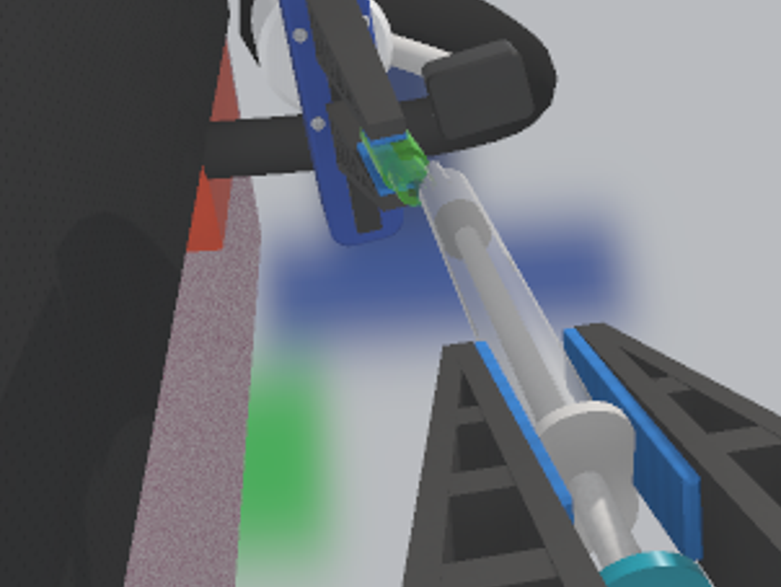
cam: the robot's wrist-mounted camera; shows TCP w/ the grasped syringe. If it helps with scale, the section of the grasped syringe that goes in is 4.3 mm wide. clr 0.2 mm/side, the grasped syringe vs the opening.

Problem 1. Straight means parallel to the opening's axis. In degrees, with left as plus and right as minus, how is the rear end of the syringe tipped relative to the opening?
+5°
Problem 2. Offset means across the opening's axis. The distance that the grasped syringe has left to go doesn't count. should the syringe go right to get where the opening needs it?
no
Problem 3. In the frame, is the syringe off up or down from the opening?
up
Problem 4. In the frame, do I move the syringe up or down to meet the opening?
down
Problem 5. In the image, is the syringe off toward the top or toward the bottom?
Top
